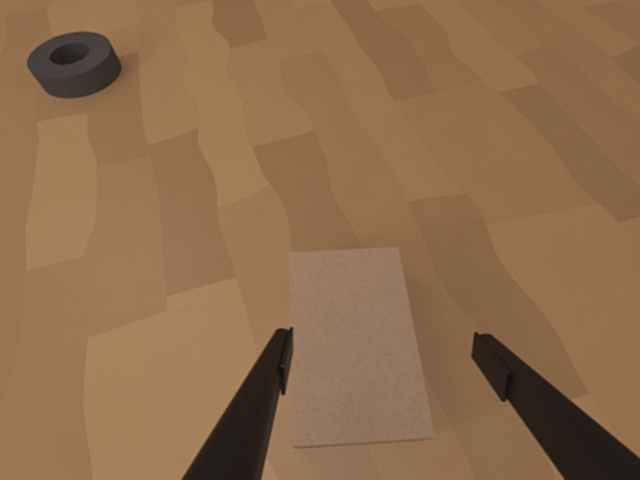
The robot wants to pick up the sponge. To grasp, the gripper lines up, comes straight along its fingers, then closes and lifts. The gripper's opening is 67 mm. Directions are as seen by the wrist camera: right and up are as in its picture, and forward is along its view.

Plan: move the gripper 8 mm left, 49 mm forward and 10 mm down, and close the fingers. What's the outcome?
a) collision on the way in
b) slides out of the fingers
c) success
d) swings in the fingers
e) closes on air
c

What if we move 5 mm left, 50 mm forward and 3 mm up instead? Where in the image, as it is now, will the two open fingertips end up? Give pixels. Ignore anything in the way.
(290, 308) and (421, 311)

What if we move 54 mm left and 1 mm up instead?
(150, 337) and (327, 341)

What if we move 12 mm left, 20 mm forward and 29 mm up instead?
(269, 259) and (425, 262)

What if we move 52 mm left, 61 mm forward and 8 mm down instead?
(205, 324) and (328, 327)

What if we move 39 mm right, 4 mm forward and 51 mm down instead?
(394, 468) and (568, 474)

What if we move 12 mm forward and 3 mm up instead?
(295, 323) and (459, 327)

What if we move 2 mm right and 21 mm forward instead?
(301, 326) and (456, 330)
